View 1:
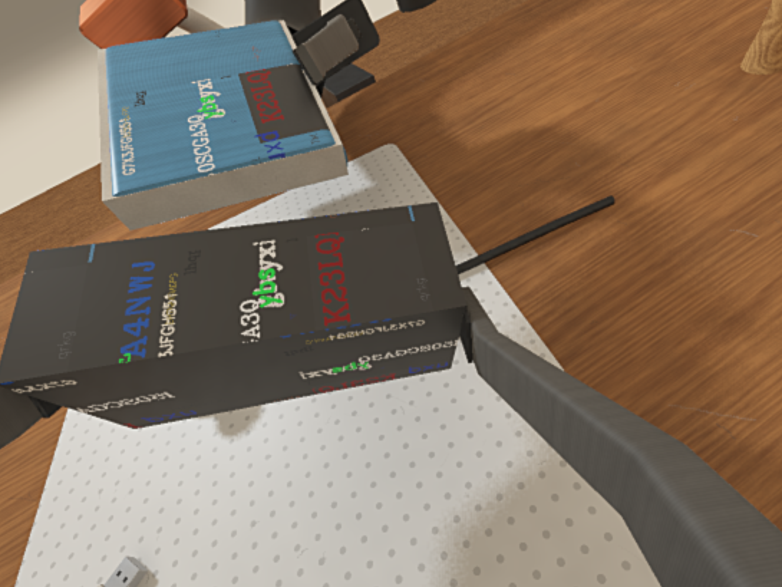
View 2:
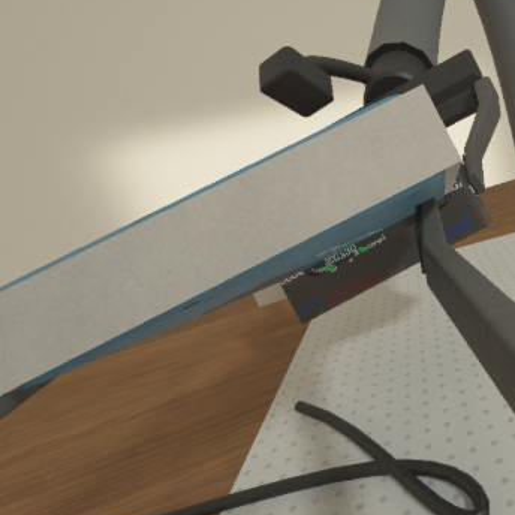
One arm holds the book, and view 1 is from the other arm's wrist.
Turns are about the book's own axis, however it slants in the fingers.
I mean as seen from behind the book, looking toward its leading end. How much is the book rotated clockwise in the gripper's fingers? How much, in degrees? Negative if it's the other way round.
-20

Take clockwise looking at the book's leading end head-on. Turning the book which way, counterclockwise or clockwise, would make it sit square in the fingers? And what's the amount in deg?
20 deg counterclockwise

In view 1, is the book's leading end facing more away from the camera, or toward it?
Toward
